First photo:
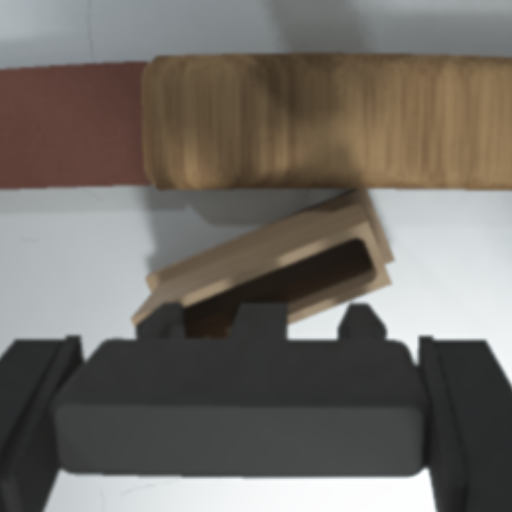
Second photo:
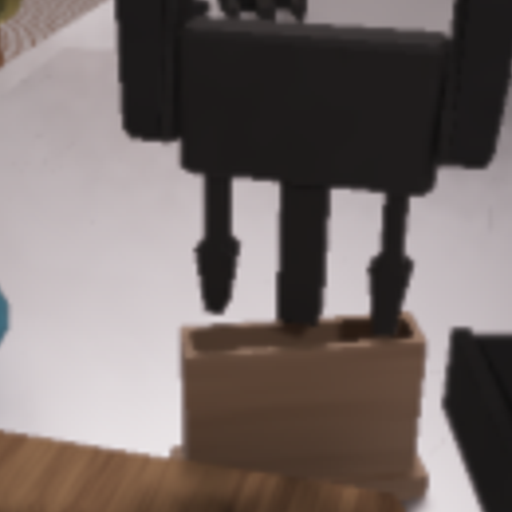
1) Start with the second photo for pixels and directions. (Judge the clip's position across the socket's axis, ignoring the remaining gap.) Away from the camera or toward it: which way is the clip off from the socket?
away
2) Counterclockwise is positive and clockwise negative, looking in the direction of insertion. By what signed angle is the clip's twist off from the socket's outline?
-22°
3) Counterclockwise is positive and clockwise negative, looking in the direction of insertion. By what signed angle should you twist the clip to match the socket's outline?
+22°
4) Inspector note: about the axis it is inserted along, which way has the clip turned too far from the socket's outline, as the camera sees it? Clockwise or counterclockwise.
clockwise
